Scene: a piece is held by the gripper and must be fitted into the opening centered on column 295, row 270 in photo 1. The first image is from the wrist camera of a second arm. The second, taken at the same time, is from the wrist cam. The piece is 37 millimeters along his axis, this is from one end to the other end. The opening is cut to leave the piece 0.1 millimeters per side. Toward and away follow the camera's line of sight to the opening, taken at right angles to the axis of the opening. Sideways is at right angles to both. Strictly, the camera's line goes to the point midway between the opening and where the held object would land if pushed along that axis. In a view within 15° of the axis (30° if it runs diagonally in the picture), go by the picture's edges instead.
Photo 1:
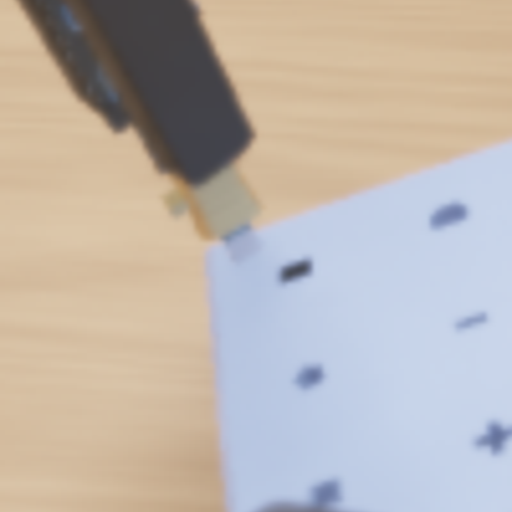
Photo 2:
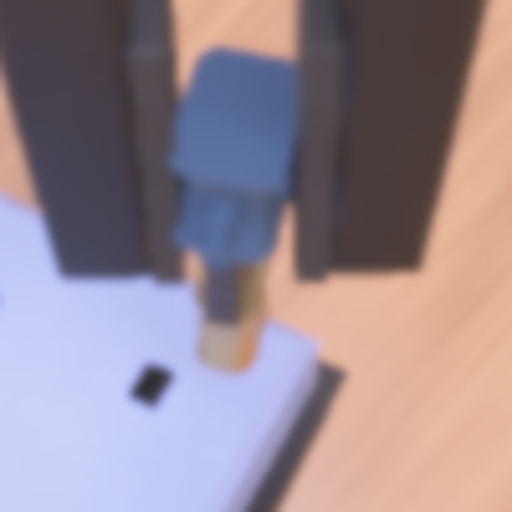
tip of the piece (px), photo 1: (246, 250)
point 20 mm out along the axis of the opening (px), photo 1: (226, 137)
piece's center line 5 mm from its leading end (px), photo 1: (229, 218)
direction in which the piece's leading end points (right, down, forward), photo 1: [0.33, 0.63, 0.70]
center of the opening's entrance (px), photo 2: (151, 385)
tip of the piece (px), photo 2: (230, 356)
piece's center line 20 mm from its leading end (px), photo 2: (234, 243)
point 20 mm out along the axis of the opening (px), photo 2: (138, 273)
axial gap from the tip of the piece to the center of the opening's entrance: 1 mm
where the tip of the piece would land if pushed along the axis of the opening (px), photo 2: (230, 361)
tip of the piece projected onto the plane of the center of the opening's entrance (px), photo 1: (250, 257)

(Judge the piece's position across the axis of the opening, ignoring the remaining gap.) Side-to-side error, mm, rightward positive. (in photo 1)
-4 mm

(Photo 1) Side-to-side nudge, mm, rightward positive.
4 mm

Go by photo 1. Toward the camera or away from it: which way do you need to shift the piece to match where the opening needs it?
Toward

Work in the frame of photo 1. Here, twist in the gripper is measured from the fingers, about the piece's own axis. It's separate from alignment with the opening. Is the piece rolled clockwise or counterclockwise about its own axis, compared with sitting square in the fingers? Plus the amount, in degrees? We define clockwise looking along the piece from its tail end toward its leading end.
Hard to tell from this view: somewhere between 21 degrees clockwise and 9 degrees counterclockwise. I'd look again from closer, or from another side.

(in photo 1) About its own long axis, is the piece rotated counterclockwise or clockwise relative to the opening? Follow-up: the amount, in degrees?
Unclear from this view: probably between 8 degrees clockwise and 22 degrees counterclockwise. I'd look again from closer, or from another side.

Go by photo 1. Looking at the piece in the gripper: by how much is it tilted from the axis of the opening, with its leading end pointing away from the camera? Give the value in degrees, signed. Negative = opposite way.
-1

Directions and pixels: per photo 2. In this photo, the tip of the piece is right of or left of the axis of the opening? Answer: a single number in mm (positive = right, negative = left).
7

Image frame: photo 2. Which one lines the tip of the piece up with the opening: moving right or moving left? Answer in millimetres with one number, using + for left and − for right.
7

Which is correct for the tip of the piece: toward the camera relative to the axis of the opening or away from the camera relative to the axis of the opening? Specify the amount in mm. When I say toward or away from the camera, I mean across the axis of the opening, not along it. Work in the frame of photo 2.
2 mm away

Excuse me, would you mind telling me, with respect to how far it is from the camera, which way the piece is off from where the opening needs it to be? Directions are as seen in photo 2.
Too far from the camera
